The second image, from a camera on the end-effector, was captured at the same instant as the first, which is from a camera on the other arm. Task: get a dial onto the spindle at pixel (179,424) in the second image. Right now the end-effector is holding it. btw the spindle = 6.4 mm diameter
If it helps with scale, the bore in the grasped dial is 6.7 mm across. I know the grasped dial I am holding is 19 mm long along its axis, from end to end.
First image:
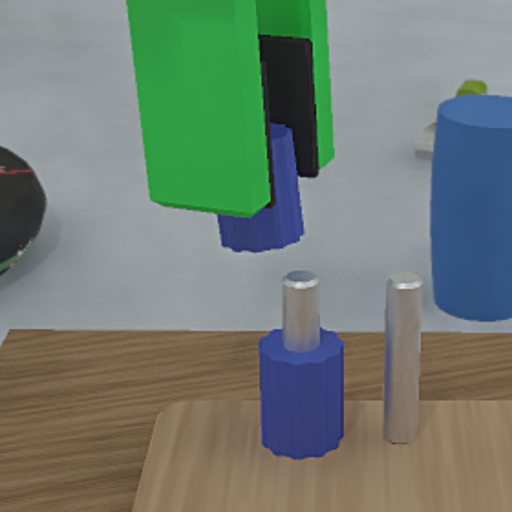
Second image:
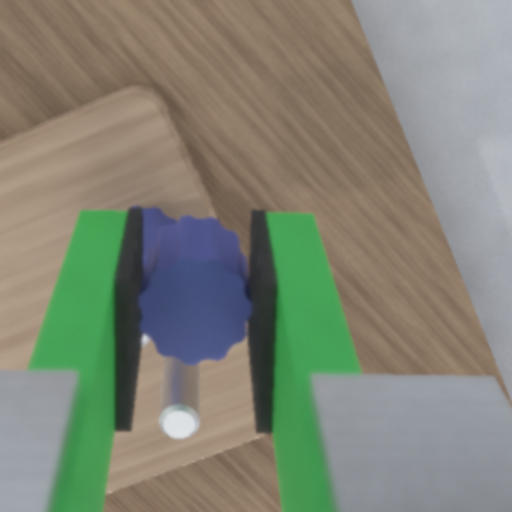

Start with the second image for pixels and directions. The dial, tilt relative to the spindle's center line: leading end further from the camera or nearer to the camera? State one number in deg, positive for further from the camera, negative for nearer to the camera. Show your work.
If it were straight, the dial would be seen about 26° from end-on
It's seen about 19° from end-on
Its rear end leans 26 - 19 = 7° nearer to the camera, so its leading end points further from the camera
Final answer: 7
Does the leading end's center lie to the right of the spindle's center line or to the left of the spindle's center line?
right
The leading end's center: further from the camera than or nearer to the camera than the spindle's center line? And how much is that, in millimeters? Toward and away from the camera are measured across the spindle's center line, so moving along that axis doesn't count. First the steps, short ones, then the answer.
The second image: leading end at [195, 263], spindle at [179, 424]
The first image: leading end at [263, 237], spindle at [404, 277]
Let g be the gap along the axis, d the offset away from the second image's camera, and s the offset to the right in the second image
s ≈ 1.7 mm
In the second image it looks -23.0 mm out along the axis: 0.57 g + 0.82 d - 0.01 s = -23.0
In the first image it looks 6.3 mm out along the axis: 0.91 g - 0.17 d + 0.39 s = 6.3
Solving: g = 0.8 mm, d = -28.6 mm
Final answer: 28.6 mm nearer
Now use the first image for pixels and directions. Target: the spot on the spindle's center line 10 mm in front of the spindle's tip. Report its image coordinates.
[406, 224]
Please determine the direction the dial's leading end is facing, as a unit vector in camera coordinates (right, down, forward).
[0.06, 0.91, 0.40]
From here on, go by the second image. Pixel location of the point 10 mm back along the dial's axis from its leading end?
[195, 286]
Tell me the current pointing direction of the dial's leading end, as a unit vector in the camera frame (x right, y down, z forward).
[0.00, -0.21, 0.98]
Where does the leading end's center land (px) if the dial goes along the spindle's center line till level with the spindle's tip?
[195, 260]
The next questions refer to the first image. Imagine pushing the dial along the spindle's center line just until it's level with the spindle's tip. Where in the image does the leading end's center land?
[263, 243]
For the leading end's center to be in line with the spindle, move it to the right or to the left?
right
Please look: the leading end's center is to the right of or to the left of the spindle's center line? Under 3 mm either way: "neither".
left
